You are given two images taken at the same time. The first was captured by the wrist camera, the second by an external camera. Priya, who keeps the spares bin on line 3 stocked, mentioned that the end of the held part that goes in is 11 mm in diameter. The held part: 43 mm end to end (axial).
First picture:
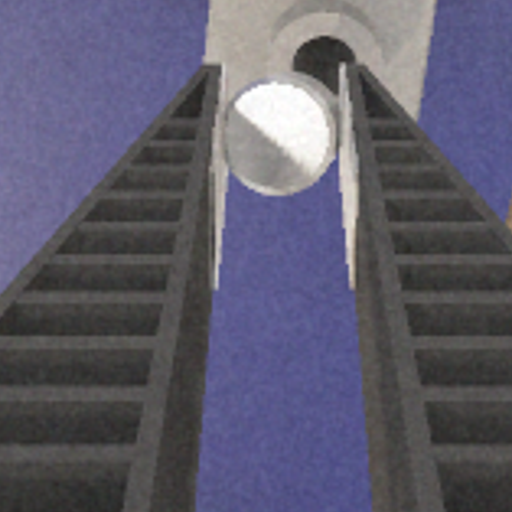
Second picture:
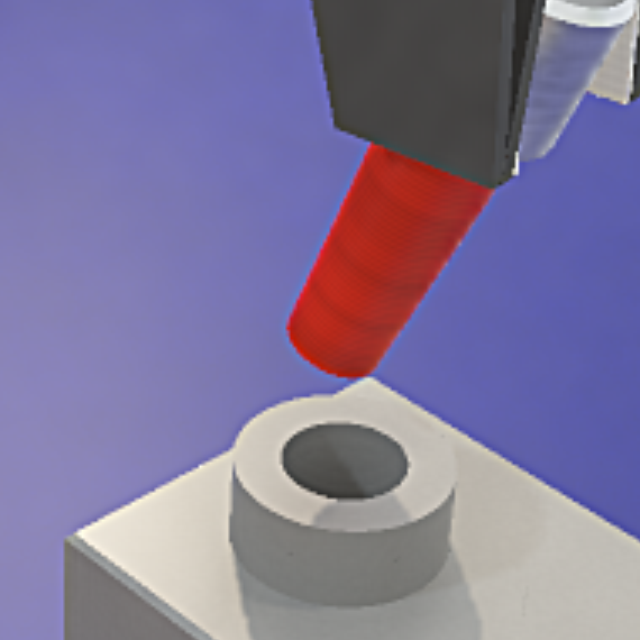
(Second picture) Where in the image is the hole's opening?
(344, 460)
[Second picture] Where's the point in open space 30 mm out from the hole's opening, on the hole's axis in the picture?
(368, 167)
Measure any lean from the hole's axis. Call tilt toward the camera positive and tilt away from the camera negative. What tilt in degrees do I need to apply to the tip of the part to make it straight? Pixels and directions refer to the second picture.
+6°
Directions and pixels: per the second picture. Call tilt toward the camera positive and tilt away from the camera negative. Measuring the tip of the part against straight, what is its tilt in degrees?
-6°
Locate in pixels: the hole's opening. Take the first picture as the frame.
(324, 67)
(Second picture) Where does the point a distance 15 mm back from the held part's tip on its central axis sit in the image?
(402, 219)
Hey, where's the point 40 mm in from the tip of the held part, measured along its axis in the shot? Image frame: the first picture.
(279, 133)
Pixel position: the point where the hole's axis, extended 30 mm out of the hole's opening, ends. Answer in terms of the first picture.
(331, 142)
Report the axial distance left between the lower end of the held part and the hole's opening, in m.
0.0093 m
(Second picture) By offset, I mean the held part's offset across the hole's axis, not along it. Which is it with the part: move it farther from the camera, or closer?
Move it closer to the camera, 4.8 mm.
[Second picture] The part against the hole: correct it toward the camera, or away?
toward the camera
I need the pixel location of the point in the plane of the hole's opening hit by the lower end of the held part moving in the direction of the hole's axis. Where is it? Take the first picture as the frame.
(307, 90)
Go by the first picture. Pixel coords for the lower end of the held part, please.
(309, 112)
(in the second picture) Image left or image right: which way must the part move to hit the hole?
Image right
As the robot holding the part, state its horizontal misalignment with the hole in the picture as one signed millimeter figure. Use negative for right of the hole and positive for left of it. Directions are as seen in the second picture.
+1.9 mm
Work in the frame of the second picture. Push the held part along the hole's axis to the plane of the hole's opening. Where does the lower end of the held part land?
(326, 426)
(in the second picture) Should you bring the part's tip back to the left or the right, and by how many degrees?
The right, 20°
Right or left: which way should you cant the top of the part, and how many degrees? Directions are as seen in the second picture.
Left, 20 degrees
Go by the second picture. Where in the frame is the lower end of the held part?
(333, 341)
